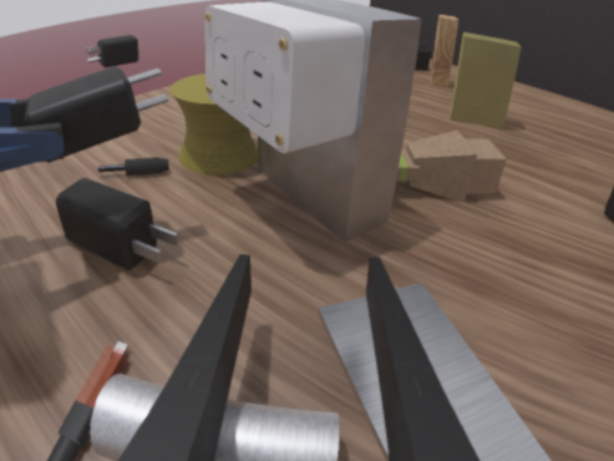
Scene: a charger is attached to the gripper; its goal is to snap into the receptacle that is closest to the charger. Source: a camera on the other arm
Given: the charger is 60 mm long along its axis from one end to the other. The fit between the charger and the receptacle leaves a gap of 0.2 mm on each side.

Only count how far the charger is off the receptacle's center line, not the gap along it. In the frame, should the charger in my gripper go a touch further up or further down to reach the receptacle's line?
up

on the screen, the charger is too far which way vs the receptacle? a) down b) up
a

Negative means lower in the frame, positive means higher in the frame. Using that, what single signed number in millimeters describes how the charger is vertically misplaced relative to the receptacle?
-2.4 mm

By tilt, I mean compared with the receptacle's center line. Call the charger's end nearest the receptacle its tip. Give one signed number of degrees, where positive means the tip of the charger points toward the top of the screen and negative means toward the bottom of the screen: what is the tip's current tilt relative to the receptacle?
8

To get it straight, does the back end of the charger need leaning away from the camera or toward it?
Toward the camera

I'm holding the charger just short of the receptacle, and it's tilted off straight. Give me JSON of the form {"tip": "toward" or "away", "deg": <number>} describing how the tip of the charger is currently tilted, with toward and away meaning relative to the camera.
{"tip": "toward", "deg": 6}

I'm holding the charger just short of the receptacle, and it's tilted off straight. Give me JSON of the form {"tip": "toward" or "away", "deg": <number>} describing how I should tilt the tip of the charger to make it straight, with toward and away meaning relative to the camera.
{"tip": "away", "deg": 6}
